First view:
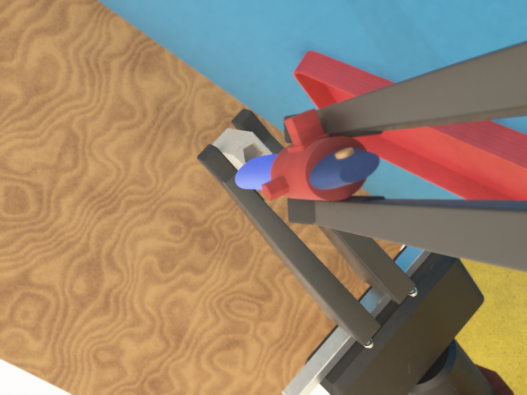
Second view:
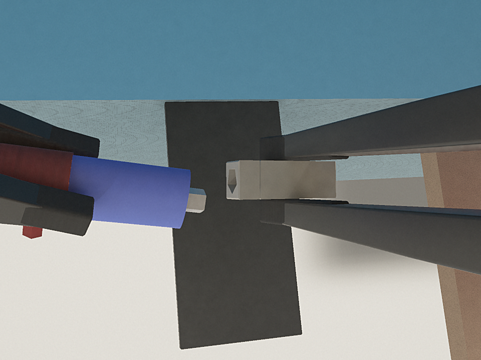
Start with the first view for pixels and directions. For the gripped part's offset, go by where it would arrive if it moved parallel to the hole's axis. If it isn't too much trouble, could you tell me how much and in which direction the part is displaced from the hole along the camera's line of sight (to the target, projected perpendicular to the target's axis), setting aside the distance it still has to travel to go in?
1.6 mm toward the camera
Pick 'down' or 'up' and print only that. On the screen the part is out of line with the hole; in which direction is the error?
down
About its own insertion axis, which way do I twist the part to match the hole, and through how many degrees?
Counterclockwise, through 23.9 degrees.
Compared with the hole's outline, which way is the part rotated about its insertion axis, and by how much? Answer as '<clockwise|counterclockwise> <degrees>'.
clockwise 23.9
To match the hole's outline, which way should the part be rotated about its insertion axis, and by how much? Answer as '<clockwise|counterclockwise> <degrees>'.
counterclockwise 23.9
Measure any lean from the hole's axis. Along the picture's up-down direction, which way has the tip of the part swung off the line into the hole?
Downward
